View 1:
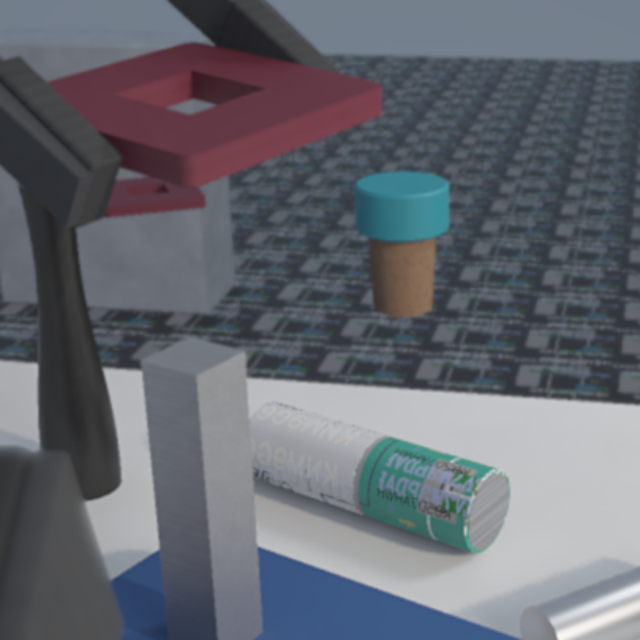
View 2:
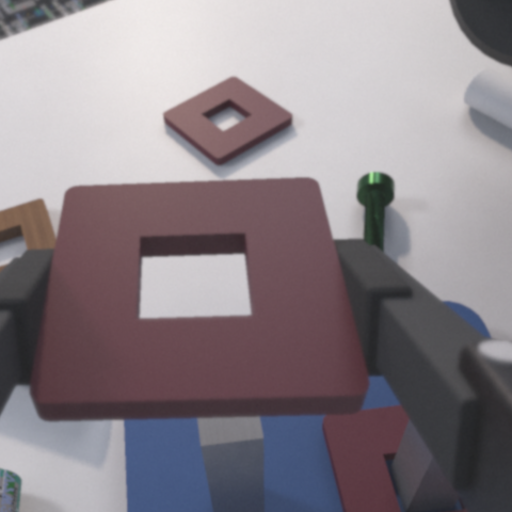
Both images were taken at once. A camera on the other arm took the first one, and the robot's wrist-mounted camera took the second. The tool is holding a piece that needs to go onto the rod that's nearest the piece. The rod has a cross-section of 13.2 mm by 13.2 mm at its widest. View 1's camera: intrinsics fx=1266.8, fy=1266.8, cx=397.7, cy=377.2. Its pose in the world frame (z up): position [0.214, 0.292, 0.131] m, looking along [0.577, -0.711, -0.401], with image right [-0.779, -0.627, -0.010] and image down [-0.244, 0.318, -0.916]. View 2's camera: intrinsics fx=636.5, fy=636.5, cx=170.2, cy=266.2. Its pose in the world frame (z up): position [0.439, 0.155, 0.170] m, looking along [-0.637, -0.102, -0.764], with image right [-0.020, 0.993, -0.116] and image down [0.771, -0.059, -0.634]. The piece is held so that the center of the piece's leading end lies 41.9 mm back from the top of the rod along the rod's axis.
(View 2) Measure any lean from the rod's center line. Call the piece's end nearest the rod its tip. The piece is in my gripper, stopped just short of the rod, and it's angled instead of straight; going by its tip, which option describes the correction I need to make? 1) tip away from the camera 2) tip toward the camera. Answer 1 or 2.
1
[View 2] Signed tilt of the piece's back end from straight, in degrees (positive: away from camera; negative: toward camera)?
+4°
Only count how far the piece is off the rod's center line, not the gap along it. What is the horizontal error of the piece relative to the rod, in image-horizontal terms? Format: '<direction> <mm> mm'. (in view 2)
left 3.4 mm
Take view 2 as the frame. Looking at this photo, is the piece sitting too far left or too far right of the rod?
It's sitting too far left.
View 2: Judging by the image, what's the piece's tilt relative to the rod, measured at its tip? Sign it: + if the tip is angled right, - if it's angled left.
-4°
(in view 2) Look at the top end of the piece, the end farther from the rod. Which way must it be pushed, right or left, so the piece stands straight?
Left
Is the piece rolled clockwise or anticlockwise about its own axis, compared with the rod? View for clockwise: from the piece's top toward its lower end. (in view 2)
clockwise
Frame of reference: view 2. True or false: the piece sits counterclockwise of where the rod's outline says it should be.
False.
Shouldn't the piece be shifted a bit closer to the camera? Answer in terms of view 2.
Yes
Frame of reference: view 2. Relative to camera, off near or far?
Far
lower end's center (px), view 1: [192, 121]
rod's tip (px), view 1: [193, 355]
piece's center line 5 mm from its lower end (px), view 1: [190, 92]
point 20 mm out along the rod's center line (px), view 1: [184, 249]
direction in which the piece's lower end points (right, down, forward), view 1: [0.00, 0.87, 0.49]
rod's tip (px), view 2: [227, 413]
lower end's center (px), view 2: [194, 294]
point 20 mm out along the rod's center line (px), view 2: [222, 365]
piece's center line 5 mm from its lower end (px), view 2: [193, 273]
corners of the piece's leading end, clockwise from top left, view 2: [70, 206], [314, 198], [366, 415], [34, 423]
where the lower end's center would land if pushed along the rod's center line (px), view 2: [211, 410]
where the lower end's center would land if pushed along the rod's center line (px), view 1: [210, 350]
